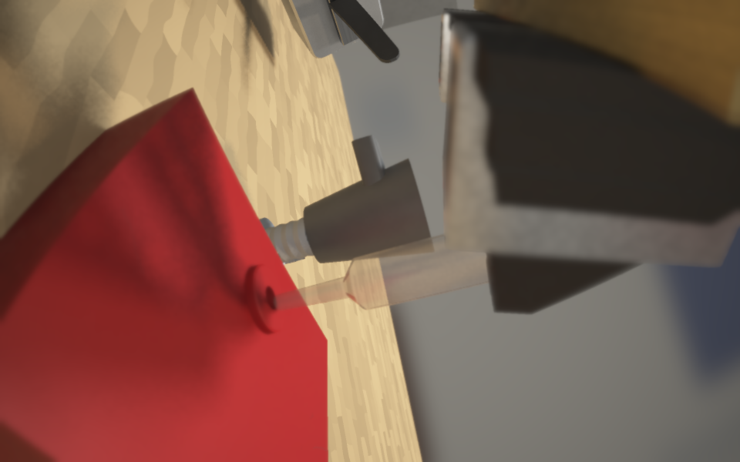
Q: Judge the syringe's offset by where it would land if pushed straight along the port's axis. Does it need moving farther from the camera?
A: No.
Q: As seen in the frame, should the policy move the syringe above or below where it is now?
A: Above
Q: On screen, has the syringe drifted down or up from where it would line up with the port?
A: Down
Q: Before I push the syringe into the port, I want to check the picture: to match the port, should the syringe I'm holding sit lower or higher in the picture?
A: higher
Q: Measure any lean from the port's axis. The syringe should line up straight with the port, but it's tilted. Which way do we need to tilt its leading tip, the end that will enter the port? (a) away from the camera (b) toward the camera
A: b
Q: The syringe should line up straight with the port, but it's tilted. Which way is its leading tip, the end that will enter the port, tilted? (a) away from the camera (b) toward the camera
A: a
